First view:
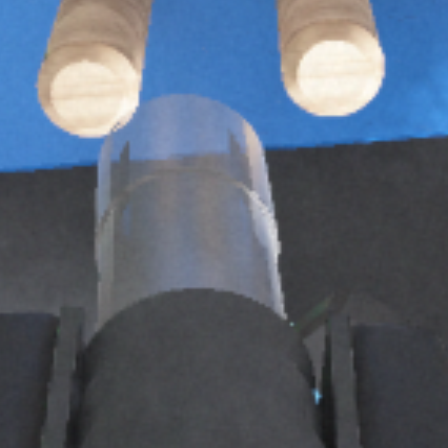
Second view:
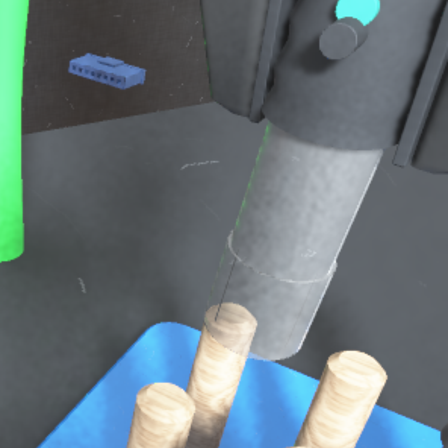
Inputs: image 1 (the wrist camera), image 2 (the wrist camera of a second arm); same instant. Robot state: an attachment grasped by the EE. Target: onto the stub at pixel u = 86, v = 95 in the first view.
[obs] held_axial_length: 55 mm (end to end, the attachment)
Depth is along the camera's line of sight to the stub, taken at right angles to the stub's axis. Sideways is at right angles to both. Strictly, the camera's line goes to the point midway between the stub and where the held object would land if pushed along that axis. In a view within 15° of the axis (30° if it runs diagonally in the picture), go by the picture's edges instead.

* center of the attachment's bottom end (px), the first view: (182, 170)
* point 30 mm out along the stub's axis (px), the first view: (53, 248)
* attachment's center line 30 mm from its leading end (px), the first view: (195, 377)
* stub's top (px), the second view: (167, 396)
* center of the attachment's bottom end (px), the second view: (251, 328)
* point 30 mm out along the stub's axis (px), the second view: (204, 236)
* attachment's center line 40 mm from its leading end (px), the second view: (359, 43)
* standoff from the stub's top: 19 mm
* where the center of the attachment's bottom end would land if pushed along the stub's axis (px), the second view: (222, 421)
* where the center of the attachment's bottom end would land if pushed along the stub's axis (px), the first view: (188, 84)

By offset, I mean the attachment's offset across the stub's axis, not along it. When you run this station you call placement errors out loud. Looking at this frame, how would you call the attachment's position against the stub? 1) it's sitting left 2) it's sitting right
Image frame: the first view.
2

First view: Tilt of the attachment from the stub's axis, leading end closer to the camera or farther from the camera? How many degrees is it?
closer, 0.8 degrees

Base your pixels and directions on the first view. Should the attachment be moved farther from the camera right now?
Yes

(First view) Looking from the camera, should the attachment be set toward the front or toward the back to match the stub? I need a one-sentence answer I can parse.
It should be set toward the back.

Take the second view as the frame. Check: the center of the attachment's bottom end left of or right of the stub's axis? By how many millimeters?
right, 9 mm

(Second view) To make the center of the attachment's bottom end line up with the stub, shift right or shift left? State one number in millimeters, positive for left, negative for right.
9
